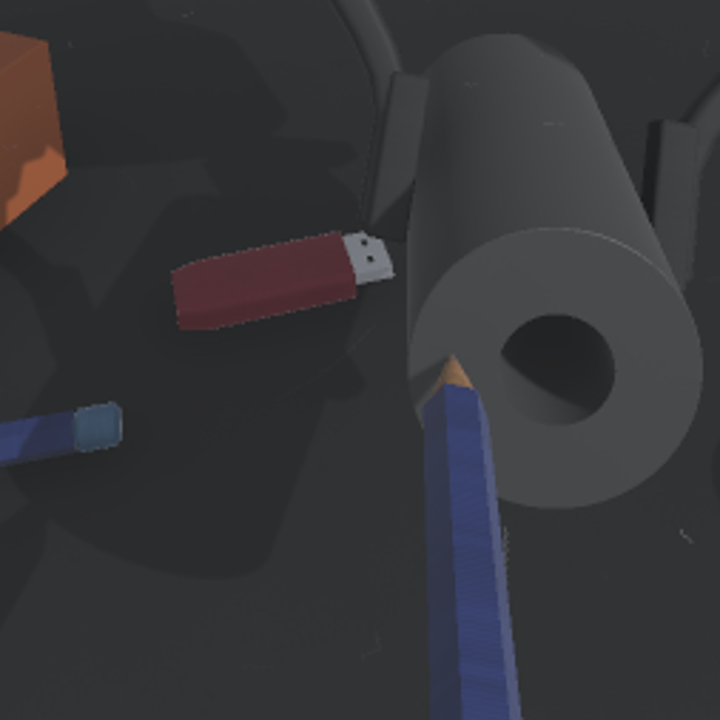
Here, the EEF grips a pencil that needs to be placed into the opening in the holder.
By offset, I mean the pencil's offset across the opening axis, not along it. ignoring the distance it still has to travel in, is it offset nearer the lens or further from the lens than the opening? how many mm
nearer the lens, 3 mm

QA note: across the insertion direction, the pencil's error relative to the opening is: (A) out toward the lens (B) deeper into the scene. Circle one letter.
A

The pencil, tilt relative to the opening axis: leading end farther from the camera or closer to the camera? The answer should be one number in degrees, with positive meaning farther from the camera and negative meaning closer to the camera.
0

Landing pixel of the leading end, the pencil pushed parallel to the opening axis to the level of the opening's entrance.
(451, 356)

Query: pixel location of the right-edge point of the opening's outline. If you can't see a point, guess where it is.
(614, 363)

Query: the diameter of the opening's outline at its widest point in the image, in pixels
117

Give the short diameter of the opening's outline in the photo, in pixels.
111

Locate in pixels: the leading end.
(451, 357)

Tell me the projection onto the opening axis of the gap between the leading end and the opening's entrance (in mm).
0

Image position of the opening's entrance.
(556, 370)
